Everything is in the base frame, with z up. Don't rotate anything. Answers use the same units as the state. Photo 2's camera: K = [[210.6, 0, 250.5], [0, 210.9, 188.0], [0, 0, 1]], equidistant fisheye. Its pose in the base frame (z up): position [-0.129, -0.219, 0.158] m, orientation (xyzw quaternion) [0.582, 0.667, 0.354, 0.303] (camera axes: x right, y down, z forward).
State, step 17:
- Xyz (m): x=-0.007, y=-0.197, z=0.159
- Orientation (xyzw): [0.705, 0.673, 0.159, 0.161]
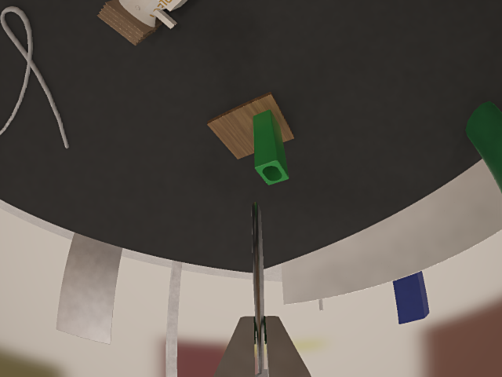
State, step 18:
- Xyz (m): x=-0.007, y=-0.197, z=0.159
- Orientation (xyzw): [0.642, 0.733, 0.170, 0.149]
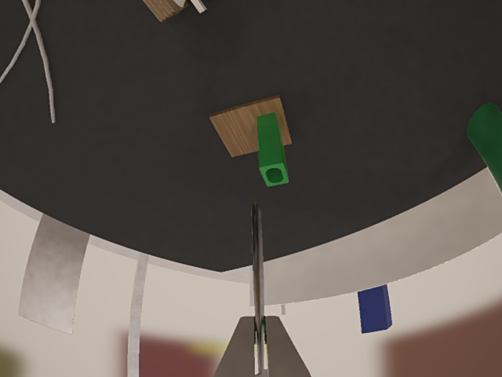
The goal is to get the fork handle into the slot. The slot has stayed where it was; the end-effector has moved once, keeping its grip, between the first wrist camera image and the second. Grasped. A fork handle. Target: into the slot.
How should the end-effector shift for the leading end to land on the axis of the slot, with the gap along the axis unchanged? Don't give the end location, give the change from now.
x=-0.010, y=0.012, z=0.000
